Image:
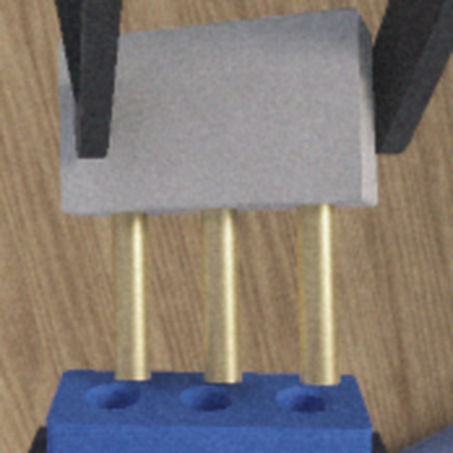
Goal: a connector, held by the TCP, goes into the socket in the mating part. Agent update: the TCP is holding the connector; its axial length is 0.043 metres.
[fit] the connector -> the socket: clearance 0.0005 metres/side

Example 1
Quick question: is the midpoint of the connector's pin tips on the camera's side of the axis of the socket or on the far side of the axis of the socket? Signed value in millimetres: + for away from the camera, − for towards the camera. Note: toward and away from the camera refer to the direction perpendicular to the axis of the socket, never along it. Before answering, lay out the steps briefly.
Leading end at [223, 380], socket at [208, 397]
Gap along the axis ≈ 3.0 mm
Pushed straight in, it lands at [222, 402]
Its miss has a component of 4.2 px towards the camera
Scale that way ≈ 3.7 px/mm
Offset = 4.2 / 3.7 = 1.1 mm
So: -1.1

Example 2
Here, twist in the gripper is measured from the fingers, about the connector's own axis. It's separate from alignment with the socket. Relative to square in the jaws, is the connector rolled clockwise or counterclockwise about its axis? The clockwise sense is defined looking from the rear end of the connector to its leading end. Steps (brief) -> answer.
Across its leading end, its midline runs from [117, 378] to [338, 382]
Square in the fingers, that would run from [108, 385] to [333, 375]
So it's rolled about 29° clockwise
So: Clockwise

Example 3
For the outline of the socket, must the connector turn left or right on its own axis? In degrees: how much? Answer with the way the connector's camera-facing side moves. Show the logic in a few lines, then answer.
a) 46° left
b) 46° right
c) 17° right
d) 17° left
Across its leading end, its midline runs from [117, 378] to [338, 382]
Matched to the socket, that would run from [108, 382] to [338, 378]
So it's rolled about 17° left
So: c

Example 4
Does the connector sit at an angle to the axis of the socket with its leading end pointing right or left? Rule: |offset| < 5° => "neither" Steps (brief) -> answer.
Leading end at [223, 380]
30 mm back along its center line: [217, 137]
If it were straight, that would be at [226, 140]
The difference has a component of 9.1 px left
At about 8.42 px/mm, that's 9.1 / 8.42 = 1.1 mm
Its rear end leans asin(1.1 / 30) = 2° that way, so its leading end points right
So: neither

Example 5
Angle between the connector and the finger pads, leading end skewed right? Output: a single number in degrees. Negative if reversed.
-1

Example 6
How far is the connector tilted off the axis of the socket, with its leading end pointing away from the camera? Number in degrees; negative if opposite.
-19

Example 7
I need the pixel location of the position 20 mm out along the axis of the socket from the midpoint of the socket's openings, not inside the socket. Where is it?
[209, 245]

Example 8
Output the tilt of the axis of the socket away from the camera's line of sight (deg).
63°

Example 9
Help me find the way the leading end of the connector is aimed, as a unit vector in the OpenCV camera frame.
[0.02, 1.00, -0.03]

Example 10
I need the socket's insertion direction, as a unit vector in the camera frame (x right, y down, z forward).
[0.00, 0.96, 0.29]

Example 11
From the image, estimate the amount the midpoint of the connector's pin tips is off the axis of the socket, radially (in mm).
2.2 mm
